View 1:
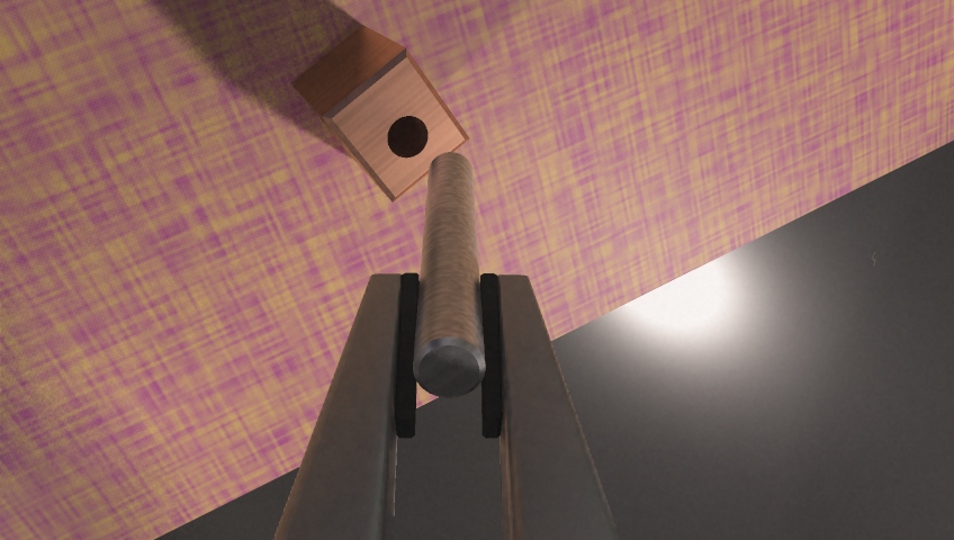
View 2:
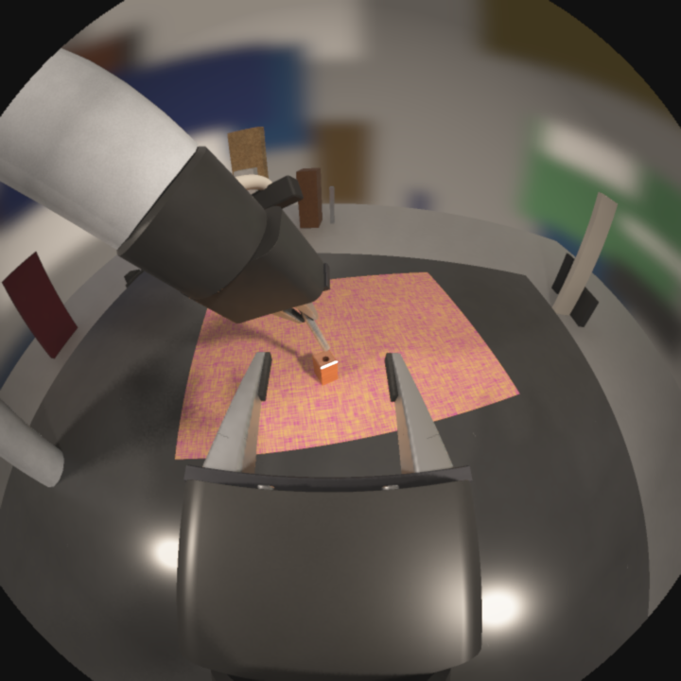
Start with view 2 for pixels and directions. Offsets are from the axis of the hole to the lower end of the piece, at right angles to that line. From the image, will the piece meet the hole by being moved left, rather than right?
Yes

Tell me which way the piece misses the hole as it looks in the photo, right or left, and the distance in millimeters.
Right, 1.7 millimeters

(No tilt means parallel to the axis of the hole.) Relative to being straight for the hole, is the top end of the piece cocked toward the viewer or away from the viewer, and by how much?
Away from the viewer, 2°

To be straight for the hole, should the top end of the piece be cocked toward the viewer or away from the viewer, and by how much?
Toward the viewer, 2°

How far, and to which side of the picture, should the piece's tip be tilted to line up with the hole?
21° to the left

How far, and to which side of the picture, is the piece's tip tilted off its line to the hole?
21° to the right

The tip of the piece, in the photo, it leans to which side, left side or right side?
right

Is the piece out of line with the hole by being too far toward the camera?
Yes
